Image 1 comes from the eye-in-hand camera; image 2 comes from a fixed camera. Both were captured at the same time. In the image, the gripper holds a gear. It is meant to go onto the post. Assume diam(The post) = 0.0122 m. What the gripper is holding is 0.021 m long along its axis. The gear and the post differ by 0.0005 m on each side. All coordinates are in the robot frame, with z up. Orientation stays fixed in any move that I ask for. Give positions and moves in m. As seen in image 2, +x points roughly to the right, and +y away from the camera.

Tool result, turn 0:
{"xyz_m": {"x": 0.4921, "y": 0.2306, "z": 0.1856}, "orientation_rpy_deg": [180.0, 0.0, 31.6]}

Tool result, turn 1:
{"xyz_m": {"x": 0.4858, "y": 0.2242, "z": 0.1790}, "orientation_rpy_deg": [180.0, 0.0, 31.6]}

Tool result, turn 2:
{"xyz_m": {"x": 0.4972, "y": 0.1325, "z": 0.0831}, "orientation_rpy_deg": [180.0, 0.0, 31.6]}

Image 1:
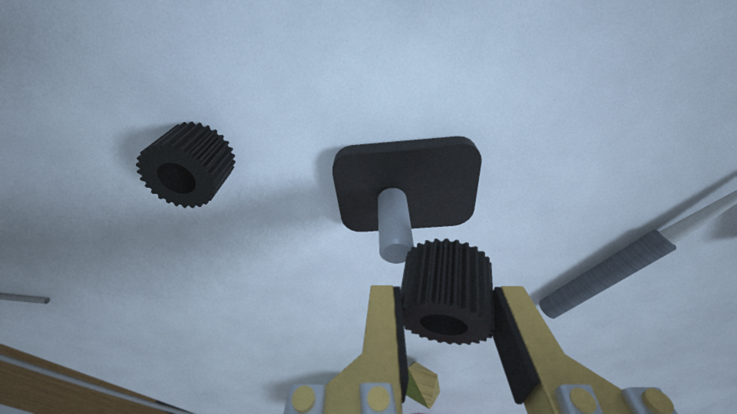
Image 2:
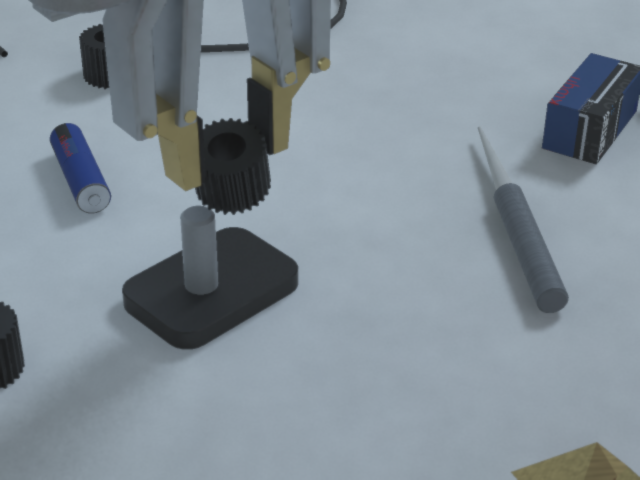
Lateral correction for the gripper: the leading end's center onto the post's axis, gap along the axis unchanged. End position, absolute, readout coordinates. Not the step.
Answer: {"x": 0.4838, "y": 0.1237, "z": 0.0831}
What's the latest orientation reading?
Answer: [180.0, 0.0, 31.6]
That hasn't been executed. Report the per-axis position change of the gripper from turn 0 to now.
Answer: {"x": 0.0051, "y": -0.0981, "z": -0.1025}
